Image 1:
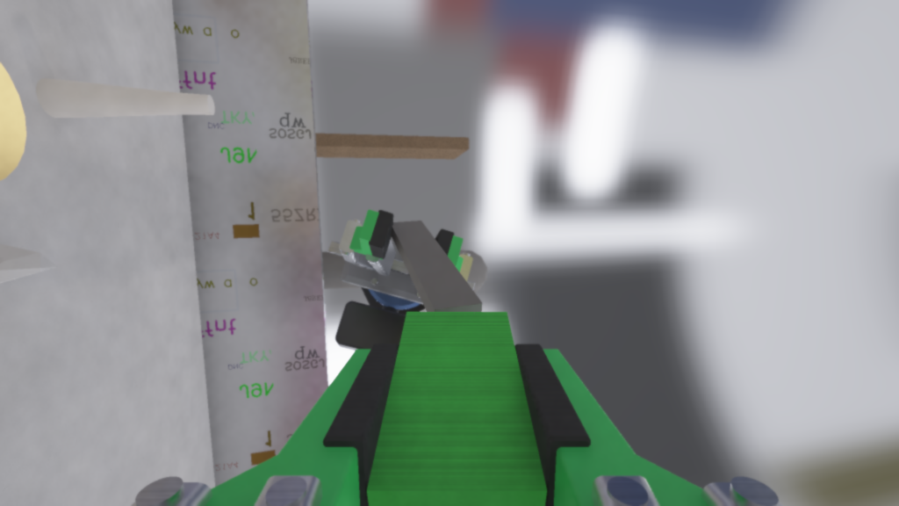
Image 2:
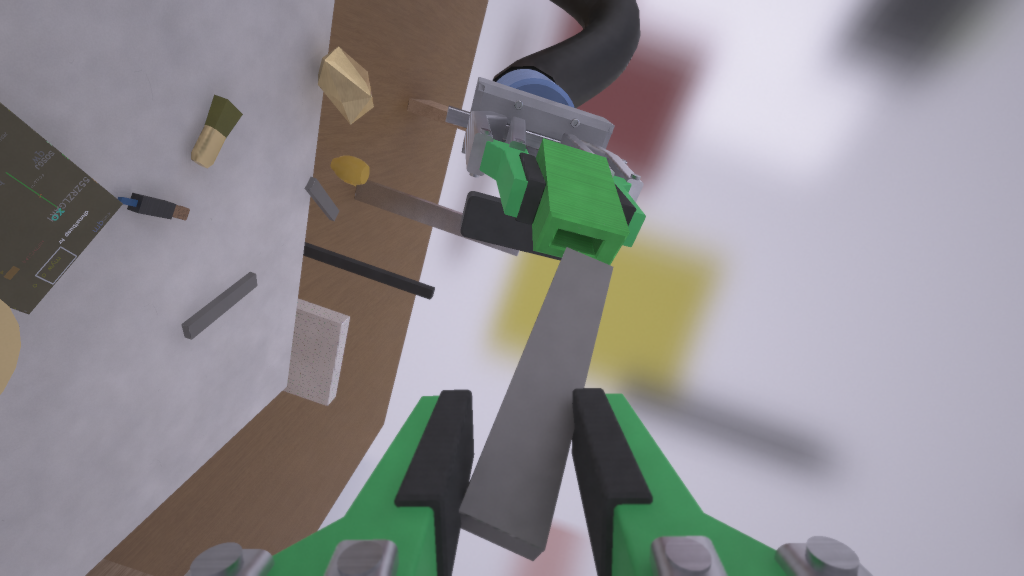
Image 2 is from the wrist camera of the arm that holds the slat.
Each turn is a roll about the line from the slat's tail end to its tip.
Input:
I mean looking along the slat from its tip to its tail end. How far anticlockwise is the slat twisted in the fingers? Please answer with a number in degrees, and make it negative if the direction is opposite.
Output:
+17

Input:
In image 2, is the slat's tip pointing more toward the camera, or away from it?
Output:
away

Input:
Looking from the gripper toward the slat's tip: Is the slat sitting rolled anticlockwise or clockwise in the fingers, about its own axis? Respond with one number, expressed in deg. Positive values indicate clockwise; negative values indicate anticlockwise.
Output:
+17

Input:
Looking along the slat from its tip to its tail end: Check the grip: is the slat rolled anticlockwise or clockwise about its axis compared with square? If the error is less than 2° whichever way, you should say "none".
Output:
anticlockwise
